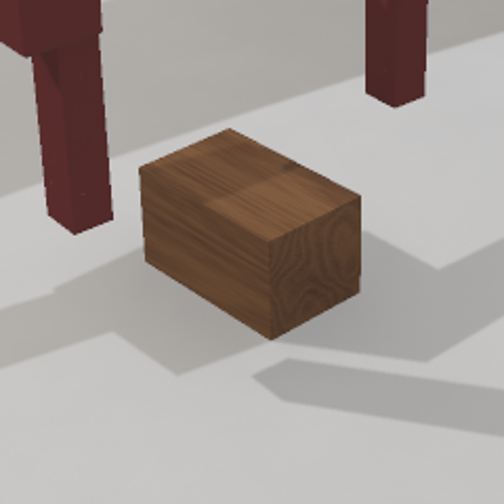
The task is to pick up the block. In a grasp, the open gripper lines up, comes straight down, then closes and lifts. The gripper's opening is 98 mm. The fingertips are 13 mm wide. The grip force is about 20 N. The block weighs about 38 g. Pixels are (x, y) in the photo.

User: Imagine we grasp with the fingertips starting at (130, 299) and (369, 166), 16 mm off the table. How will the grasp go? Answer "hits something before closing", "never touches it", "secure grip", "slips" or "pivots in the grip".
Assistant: secure grip
